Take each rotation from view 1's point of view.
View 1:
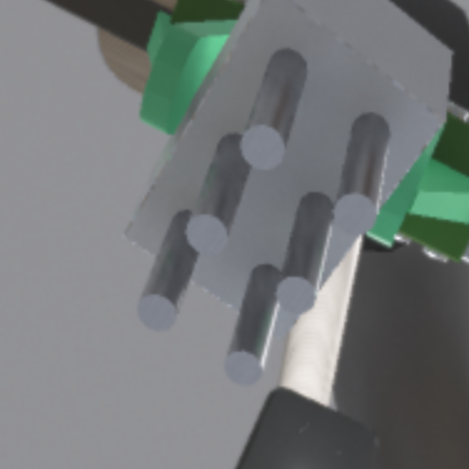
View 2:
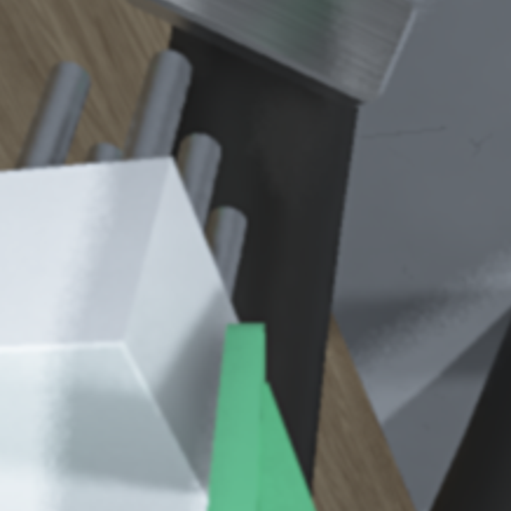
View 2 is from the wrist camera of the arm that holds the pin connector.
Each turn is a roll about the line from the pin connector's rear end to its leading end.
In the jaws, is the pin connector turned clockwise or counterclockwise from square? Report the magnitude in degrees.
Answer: 12.7° clockwise
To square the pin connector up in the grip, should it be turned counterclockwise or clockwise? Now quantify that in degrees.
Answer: 12.7° counterclockwise
